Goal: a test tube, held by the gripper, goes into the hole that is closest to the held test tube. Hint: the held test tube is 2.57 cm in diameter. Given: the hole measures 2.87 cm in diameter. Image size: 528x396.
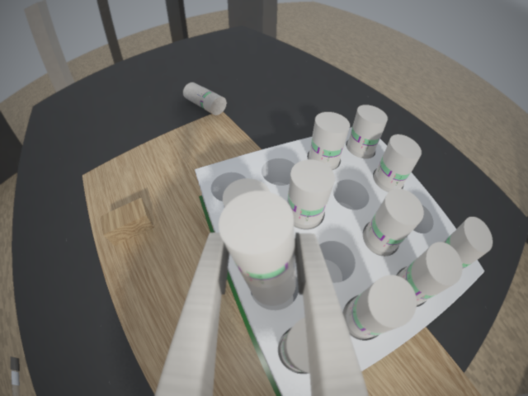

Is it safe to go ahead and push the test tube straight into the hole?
No. Swing the test tube's tail end 7 degrees to the right, pivoting on its bottom. Then guide it straight in.
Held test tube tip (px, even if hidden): [273, 284]
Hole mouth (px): [274, 286]
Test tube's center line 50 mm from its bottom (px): [261, 244]
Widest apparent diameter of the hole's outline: 49 px
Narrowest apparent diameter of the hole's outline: 46 px
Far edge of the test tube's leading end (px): [275, 266]
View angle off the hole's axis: 17 degrees
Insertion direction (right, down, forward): [-0.01, 0.60, 0.80]
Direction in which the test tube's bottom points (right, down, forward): [0.12, 0.61, 0.78]
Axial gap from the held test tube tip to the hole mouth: 4 mm
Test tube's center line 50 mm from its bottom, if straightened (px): [278, 246]
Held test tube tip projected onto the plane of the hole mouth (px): [272, 286]
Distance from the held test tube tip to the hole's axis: 1 mm
